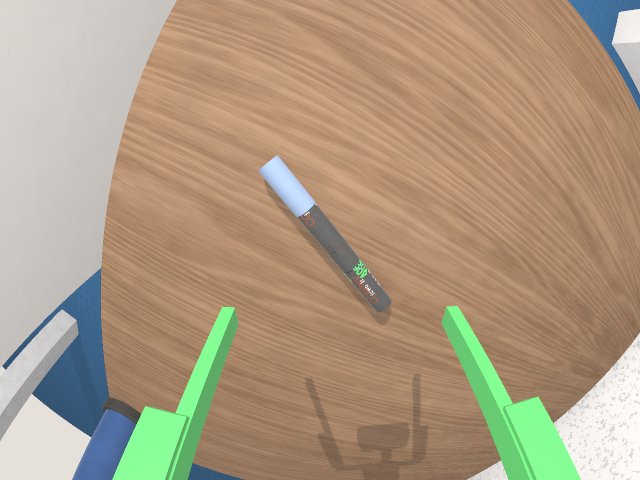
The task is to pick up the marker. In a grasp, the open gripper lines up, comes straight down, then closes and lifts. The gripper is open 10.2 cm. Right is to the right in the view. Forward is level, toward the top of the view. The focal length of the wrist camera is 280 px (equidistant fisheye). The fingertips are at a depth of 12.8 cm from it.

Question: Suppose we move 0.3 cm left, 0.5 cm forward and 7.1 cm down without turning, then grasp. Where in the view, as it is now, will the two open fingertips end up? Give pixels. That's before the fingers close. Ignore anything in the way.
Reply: (259, 243) and (405, 244)

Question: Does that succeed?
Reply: No.
